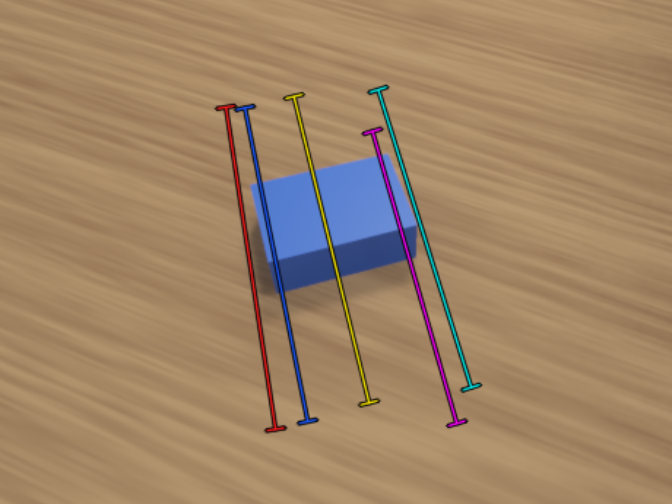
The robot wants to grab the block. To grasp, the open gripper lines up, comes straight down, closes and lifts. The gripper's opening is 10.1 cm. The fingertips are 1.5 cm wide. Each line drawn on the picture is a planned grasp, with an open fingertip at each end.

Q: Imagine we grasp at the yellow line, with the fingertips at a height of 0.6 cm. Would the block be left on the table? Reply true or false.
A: false
